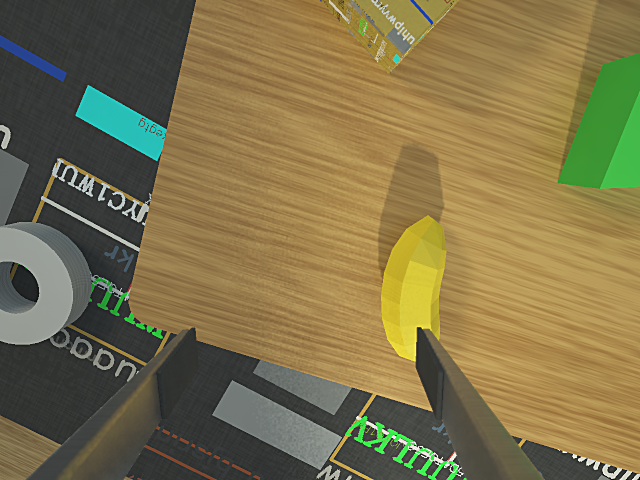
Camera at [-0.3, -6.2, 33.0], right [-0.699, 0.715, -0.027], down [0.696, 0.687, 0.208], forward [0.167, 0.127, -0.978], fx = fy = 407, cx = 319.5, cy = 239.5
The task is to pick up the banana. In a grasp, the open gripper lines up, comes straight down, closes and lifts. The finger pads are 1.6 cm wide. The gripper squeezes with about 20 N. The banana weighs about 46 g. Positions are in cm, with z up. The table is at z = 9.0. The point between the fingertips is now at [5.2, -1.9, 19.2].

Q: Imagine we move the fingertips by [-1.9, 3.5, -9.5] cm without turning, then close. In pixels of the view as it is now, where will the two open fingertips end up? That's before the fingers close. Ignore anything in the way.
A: [312, 290] and [447, 289]

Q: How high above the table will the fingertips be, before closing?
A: 0.7 cm

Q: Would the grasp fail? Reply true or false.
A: false
